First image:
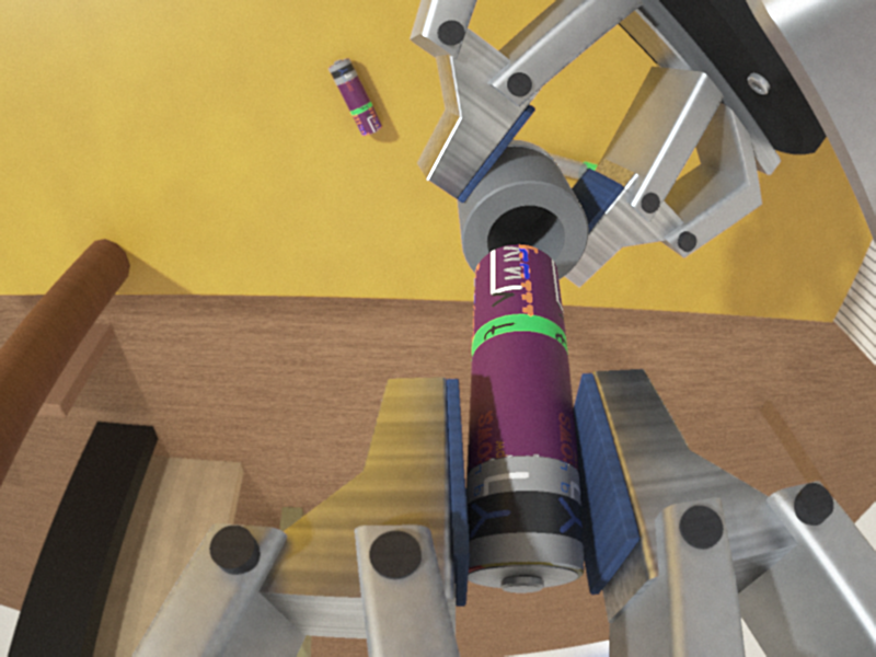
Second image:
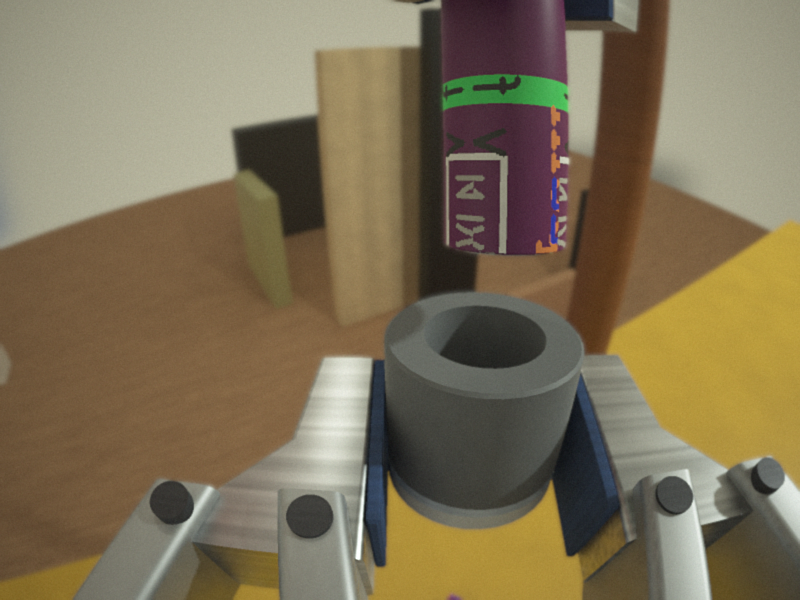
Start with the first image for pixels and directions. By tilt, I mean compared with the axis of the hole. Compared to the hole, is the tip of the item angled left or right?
Right.

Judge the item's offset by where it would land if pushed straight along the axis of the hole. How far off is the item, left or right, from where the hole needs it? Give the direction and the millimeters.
3 mm left

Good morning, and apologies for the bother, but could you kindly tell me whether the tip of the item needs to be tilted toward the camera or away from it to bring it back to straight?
Away
